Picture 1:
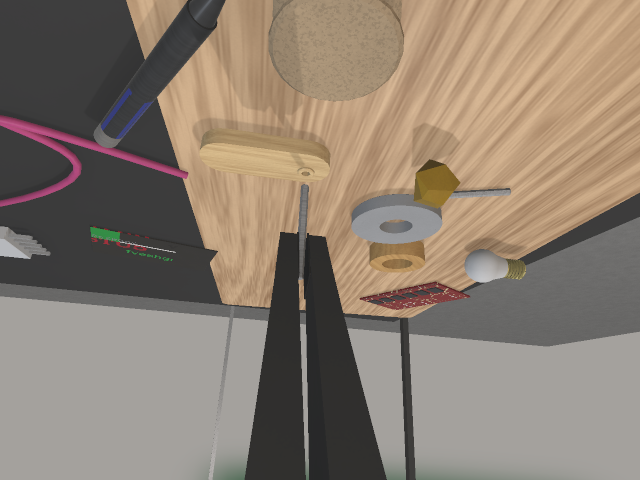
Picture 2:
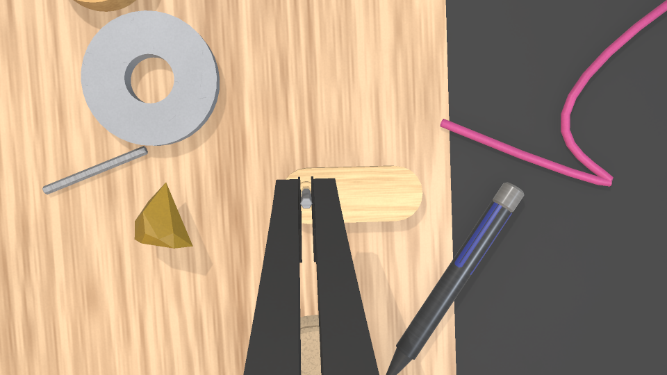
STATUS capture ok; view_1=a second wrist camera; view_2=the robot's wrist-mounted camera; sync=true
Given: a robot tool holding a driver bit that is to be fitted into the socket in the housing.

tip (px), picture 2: (306, 192)
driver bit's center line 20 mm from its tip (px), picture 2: (306, 196)
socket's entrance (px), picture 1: (305, 173)
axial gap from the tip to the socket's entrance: 6.3 mm
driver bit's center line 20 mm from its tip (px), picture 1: (302, 226)
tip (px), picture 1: (305, 185)
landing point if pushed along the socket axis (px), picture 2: (306, 191)
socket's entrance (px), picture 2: (306, 191)
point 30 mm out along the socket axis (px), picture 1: (301, 234)
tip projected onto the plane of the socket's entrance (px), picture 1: (305, 173)
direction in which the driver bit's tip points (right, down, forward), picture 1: [0.04, -0.92, 0.39]
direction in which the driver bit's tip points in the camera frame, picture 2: [-0.05, -0.06, 1.00]
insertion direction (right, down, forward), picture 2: [-0.05, -0.07, 1.00]
